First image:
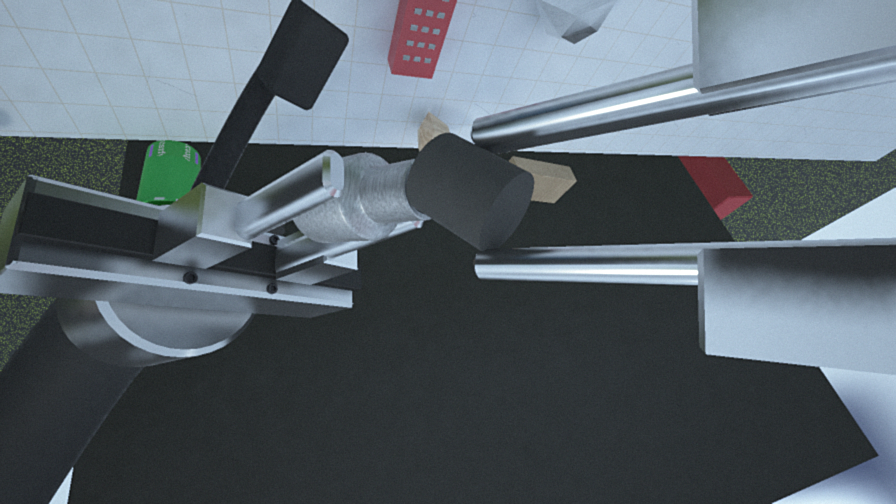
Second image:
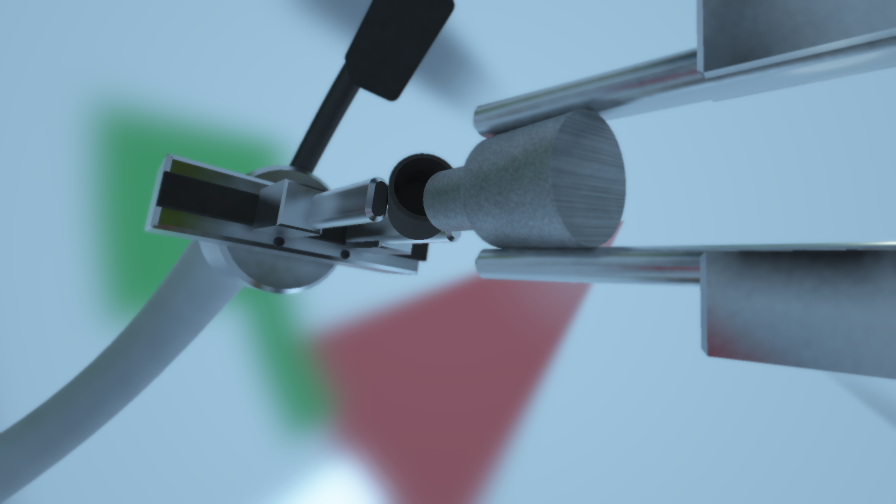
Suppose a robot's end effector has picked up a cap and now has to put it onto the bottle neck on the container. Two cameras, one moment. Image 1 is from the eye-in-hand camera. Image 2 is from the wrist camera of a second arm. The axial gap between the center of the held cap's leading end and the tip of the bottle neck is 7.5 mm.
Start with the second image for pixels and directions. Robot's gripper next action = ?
Tilt the cap's tail end 18° up in the image and 27° closer to the camera, pivoting on its leading end. Move the cap 5.5 mm down in the image and 1.1 mm farther from the camera. Then guide it straight on.
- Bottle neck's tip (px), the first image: (424, 189)
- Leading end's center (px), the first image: (435, 171)
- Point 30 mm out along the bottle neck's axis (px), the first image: (520, 175)
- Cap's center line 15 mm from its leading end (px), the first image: (479, 197)
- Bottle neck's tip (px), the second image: (446, 201)
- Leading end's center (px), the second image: (424, 186)
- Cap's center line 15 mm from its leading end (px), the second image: (420, 202)
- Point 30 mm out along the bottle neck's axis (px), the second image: (391, 210)
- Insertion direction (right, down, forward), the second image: [0.64, 0.00, -0.77]
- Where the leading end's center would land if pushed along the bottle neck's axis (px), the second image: (440, 183)
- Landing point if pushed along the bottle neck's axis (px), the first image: (413, 175)
